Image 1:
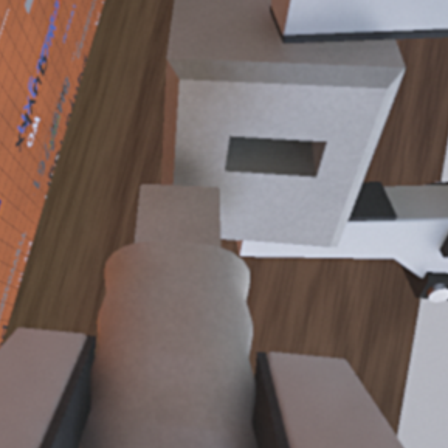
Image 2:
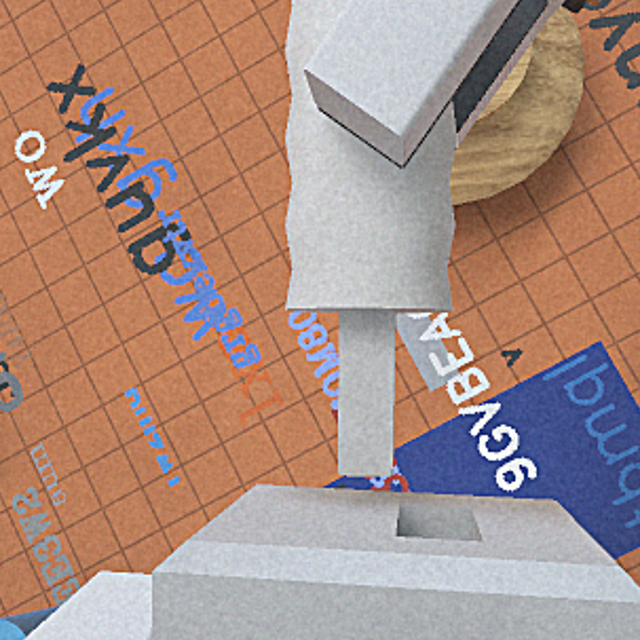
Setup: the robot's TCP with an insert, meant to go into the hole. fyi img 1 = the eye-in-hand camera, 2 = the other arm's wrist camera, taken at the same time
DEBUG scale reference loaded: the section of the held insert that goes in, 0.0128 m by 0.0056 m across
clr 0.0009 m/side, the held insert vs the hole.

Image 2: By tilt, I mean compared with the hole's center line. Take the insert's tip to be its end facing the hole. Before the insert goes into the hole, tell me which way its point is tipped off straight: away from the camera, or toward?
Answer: Away

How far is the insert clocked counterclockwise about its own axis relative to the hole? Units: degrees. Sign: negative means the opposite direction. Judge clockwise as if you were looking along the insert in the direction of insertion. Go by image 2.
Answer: 1

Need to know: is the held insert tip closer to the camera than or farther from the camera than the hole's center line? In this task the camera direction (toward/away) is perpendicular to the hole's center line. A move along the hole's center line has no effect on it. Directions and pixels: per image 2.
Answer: Farther

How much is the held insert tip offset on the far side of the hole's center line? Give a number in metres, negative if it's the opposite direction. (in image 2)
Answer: 0.014

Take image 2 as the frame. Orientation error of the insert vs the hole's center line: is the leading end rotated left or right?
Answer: Right

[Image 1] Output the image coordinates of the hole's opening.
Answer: (273,157)

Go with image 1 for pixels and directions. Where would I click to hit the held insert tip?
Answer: (179,196)

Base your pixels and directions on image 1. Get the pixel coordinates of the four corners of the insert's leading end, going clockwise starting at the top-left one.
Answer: (142,184), (217,186), (215,209), (143,206)

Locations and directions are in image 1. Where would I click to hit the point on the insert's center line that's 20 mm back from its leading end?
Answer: (174,296)

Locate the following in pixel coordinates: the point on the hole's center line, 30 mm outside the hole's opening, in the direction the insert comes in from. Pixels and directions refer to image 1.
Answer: (285,315)

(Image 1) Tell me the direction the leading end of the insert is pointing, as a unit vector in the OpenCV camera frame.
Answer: [0.12, -0.74, 0.66]

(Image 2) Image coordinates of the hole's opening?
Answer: (437,521)

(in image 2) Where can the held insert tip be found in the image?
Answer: (367,466)

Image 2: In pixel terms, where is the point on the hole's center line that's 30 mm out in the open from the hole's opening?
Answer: (453,191)

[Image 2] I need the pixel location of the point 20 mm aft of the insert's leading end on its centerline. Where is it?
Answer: (369,283)

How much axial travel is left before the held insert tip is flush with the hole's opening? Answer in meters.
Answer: 0.003 m

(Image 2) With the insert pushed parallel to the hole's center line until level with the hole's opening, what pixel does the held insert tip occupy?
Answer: (366,492)

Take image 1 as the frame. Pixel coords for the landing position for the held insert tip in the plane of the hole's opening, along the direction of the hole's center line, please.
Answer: (180,185)

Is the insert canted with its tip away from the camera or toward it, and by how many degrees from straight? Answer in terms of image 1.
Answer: Tip toward the camera, 2°

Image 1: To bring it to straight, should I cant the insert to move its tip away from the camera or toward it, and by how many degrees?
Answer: Tip away from the camera, 2°
